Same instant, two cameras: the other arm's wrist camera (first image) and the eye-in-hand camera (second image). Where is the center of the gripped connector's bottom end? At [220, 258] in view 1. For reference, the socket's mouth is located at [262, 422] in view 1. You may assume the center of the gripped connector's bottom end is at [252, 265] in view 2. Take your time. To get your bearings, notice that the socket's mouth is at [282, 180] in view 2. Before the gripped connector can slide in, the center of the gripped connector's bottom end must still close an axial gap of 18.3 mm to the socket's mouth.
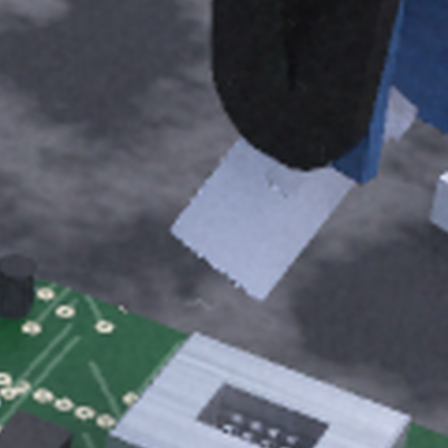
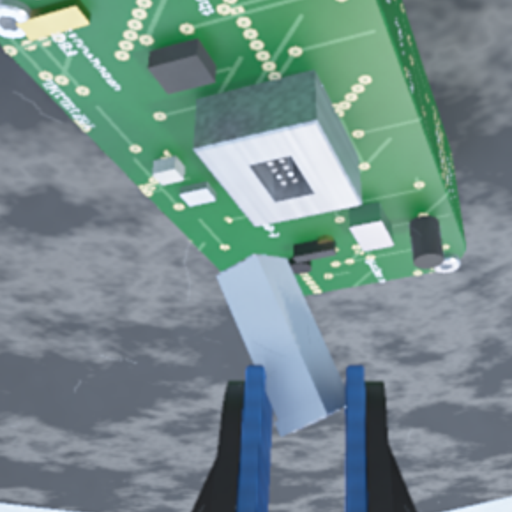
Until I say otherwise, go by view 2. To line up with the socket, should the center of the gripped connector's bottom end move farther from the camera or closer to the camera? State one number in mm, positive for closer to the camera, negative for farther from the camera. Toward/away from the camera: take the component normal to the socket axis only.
-5
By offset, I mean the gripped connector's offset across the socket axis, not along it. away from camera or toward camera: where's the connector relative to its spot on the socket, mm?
toward camera, 5 mm
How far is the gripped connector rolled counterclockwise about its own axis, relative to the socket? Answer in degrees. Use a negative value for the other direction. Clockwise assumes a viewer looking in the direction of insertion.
7
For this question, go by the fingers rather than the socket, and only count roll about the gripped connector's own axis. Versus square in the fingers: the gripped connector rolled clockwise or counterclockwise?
Counterclockwise
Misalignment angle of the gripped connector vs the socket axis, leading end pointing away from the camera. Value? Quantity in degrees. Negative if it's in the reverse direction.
-15
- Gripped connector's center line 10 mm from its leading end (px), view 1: [280, 179]
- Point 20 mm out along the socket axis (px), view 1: [295, 254]
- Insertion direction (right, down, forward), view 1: [-0.15, 0.89, 0.43]
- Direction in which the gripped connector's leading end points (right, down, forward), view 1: [-0.57, 0.78, 0.25]
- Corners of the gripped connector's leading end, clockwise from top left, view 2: [215, 274], [255, 252], [285, 257], [249, 277]
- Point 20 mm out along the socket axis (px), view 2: [284, 292]
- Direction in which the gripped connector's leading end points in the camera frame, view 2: [-0.42, -0.87, 0.26]
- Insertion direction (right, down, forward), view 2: [-0.05, -0.84, 0.55]
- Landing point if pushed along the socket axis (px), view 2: [253, 161]
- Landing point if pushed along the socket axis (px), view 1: [193, 410]
